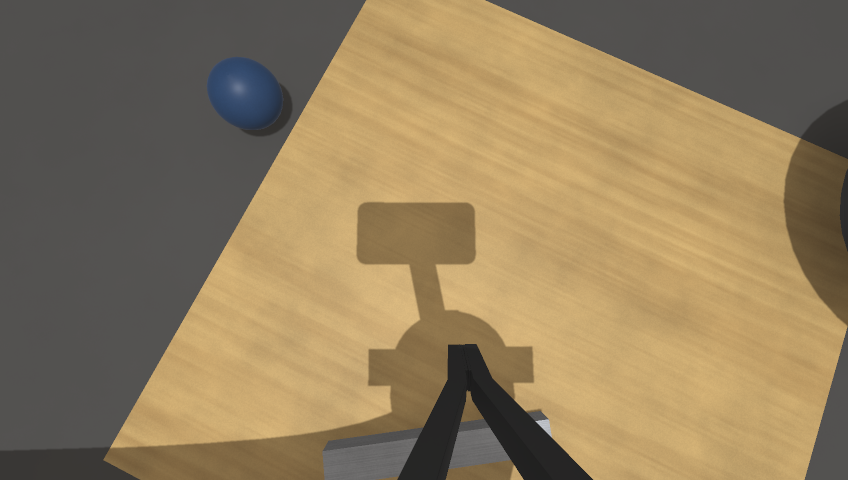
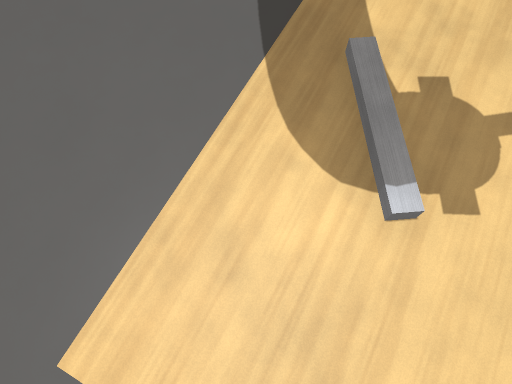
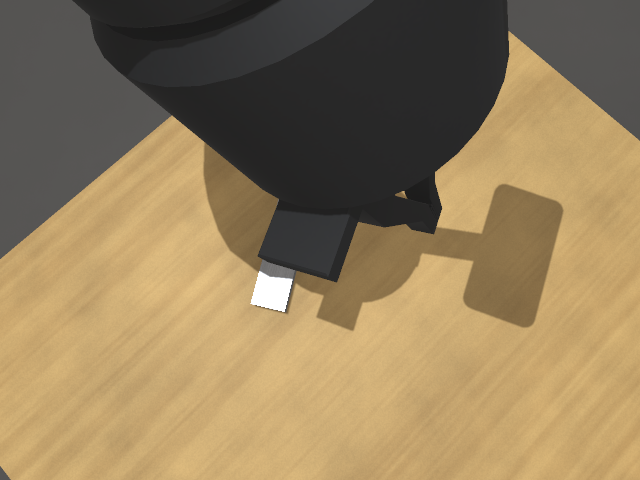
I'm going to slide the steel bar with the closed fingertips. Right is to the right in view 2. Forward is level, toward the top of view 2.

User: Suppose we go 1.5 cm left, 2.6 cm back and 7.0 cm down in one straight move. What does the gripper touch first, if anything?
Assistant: The table
